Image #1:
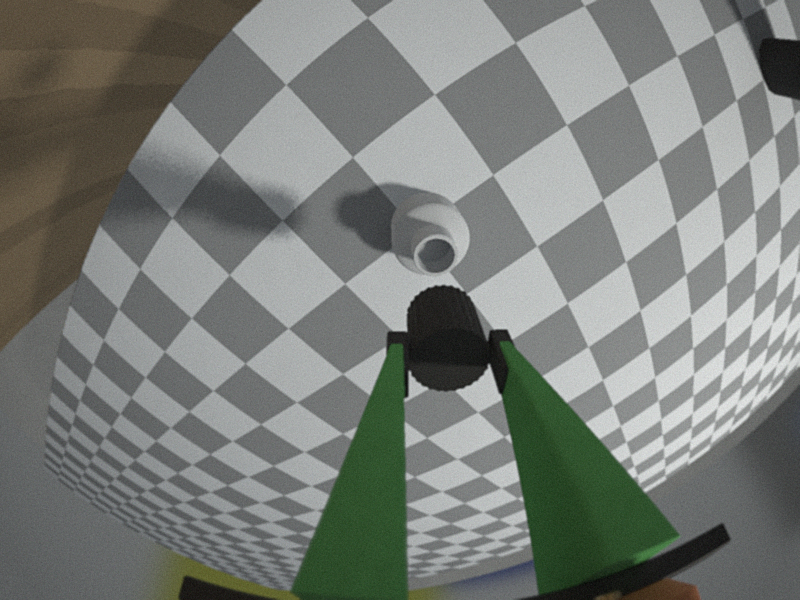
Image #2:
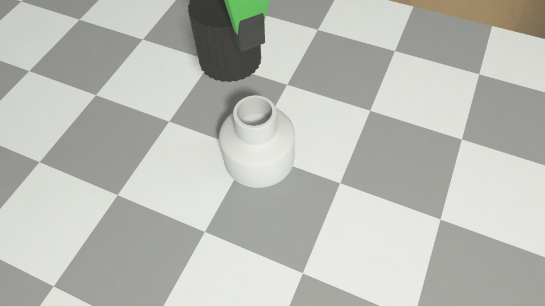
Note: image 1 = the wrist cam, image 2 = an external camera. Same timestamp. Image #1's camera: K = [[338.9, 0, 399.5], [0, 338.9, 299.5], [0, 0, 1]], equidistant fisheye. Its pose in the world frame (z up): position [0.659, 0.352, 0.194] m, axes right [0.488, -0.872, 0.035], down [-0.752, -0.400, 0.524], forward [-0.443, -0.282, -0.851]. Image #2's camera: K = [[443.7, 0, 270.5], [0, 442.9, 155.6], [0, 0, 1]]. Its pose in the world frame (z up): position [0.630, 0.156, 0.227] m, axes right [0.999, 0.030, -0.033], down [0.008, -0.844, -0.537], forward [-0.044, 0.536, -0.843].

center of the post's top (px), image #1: (436, 256)
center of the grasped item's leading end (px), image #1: (441, 315)
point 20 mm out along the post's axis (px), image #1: (442, 275)
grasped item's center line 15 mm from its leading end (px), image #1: (445, 337)
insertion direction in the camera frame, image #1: [-0.03, -0.52, 0.85]
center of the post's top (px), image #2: (254, 111)
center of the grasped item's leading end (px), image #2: (230, 59)
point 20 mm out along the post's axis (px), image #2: (251, 85)
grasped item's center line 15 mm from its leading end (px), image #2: (226, 32)
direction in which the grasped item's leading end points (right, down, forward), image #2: [0.03, 0.57, 0.82]
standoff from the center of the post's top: 39.2 mm
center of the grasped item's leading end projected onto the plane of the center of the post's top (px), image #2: (238, 113)
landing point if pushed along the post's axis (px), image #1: (430, 270)
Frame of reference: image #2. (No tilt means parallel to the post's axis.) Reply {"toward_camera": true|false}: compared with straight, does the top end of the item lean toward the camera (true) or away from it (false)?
{"toward_camera": false}
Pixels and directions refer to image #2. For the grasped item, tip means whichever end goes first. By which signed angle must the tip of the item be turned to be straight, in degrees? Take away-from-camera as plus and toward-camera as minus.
+2°
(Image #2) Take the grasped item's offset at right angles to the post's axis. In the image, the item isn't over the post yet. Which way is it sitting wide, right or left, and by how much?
Left, 8.3 mm
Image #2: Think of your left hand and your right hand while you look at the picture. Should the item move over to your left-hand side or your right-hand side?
It should move over to the right-hand side.
